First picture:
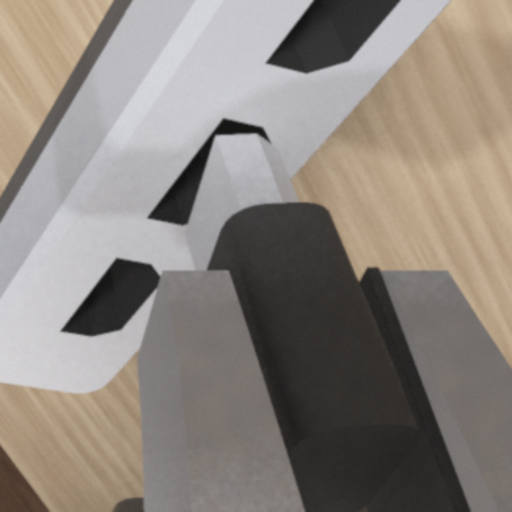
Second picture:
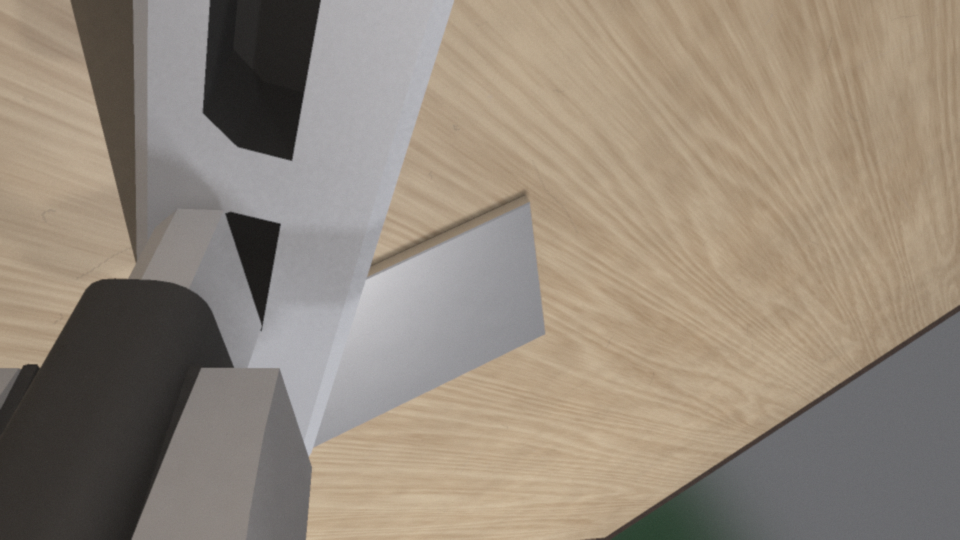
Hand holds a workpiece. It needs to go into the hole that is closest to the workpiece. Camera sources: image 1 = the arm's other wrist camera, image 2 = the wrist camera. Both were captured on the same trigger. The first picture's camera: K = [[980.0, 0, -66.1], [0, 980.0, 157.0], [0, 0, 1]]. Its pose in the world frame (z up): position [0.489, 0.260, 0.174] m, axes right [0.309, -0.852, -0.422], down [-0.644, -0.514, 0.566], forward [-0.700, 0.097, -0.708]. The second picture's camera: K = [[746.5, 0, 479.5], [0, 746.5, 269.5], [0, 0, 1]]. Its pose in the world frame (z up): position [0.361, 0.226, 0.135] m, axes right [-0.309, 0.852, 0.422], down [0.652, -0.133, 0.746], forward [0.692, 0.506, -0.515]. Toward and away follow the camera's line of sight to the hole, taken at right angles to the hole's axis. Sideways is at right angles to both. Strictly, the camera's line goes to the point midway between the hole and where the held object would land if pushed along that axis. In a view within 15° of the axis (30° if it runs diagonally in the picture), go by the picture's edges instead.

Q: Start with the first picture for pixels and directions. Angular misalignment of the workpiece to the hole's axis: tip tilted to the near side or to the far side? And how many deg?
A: 1.2° to the near side
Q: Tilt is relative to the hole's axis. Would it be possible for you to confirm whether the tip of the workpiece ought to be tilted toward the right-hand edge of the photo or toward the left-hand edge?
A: It ought to be tilted toward the right-hand edge.
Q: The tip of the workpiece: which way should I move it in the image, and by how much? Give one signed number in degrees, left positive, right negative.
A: -1.9°
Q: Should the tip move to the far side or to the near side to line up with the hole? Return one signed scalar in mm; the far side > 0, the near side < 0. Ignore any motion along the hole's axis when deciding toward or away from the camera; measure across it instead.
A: -2
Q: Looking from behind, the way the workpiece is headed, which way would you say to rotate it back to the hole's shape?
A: Clockwise.
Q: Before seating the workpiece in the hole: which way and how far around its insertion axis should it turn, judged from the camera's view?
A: clockwise 18.0°
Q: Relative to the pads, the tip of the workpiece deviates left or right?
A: left
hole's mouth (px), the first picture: [214, 177]
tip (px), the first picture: [231, 184]
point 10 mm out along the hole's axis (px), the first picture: [234, 250]
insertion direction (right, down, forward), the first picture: [-0.02, -0.74, 0.67]
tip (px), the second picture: [209, 269]
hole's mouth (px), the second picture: [232, 273]
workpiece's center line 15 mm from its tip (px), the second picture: [156, 393]
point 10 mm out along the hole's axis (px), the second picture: [205, 351]
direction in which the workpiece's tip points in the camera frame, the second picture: [0.06, -0.72, 0.69]
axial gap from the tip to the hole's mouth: 0 mm
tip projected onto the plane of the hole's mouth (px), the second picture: [210, 267]
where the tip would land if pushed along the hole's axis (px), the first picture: [230, 182]
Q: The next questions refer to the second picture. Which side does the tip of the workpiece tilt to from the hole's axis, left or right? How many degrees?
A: 2.2° right
